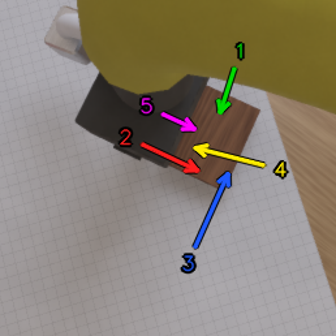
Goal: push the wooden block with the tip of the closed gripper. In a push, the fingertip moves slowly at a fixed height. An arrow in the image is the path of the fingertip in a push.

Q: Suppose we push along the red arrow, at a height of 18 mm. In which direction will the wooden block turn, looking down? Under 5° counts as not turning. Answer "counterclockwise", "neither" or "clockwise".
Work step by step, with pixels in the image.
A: The push goes from (142, 144) to (197, 170).
In the image, it goes mostly right.
The center of mass is at (212, 137).
The push's line passes below the center of mass.
Pushing right, below the center of mass, turns it counterclockwise.
Answer: counterclockwise
